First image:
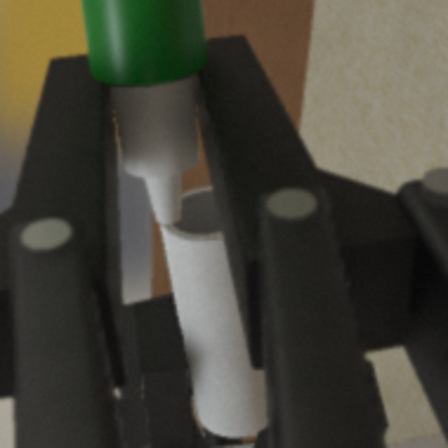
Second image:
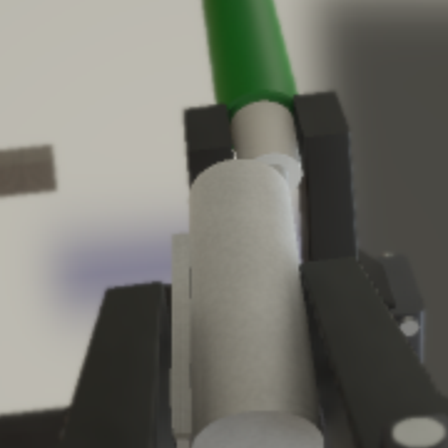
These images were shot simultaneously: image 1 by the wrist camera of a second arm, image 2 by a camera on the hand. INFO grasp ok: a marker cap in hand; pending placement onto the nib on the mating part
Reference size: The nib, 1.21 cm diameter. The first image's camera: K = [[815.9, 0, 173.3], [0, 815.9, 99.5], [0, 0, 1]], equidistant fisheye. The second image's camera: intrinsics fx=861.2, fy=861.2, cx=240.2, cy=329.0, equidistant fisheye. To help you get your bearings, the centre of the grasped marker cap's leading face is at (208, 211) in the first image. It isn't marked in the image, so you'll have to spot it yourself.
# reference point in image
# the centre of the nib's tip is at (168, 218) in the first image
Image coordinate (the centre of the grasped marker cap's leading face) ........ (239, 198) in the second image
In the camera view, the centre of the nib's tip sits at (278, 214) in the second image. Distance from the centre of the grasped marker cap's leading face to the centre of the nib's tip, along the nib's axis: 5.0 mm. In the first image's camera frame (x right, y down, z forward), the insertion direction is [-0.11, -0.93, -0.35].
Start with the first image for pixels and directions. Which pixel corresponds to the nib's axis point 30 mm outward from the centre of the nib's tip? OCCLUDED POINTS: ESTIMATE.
(188, 371)

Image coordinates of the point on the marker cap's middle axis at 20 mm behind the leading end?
(222, 304)

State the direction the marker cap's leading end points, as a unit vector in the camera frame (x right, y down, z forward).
[-0.15, -0.89, -0.42]

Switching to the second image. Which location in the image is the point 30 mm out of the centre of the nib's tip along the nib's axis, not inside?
(305, 357)

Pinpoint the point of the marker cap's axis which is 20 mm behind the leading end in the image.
(246, 288)

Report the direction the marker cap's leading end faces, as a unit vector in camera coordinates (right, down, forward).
[-0.05, -0.75, 0.67]

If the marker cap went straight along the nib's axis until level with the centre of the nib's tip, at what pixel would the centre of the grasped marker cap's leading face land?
(236, 176)

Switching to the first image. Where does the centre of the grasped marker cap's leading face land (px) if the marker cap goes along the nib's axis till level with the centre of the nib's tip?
(205, 184)

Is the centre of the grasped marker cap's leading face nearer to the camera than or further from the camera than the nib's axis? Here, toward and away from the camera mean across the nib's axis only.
Further

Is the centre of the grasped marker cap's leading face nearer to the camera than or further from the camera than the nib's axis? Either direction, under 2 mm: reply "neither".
Further

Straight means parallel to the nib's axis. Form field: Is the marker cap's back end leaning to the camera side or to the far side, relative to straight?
The back end leans 5° to the far side.

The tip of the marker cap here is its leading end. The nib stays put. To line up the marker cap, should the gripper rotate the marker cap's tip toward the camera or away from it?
Rotate the tip 5° away from the camera.

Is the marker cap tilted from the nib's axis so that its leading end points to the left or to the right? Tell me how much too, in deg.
3° left

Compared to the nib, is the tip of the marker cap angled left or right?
Left.
